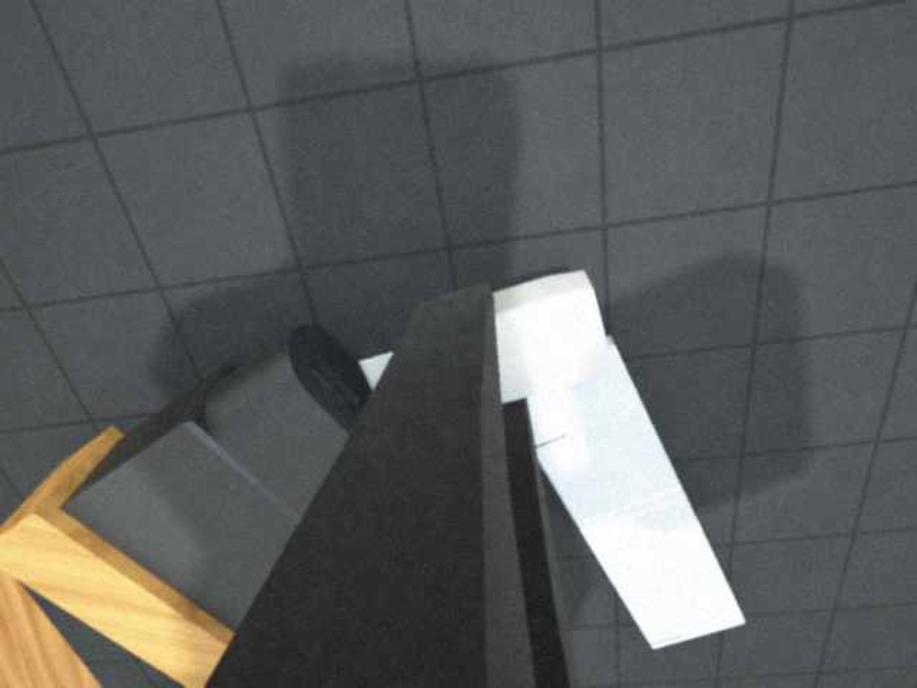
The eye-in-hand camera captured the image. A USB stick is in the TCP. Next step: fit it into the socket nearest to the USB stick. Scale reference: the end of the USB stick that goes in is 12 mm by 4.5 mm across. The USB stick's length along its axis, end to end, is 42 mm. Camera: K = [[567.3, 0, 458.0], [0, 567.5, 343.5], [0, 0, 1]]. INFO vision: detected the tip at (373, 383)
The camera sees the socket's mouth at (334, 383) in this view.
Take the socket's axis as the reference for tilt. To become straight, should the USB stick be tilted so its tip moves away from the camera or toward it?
It should be tilted so its tip moves away from the camera.
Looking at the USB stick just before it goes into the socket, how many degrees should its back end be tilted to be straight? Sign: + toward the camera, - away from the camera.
+6°
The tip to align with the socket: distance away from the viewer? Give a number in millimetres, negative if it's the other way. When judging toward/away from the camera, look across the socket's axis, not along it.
-1.7
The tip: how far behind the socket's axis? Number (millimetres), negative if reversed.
1.7
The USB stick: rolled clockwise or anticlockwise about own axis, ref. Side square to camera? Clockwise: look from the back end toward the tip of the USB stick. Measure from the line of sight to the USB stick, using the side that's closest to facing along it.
Anticlockwise
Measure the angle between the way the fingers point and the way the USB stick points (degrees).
90 degrees
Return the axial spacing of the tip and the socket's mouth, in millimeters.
5.8 mm
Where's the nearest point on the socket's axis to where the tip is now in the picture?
(358, 368)
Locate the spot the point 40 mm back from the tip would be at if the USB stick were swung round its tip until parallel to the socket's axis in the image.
(560, 266)
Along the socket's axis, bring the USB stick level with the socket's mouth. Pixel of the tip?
(349, 398)
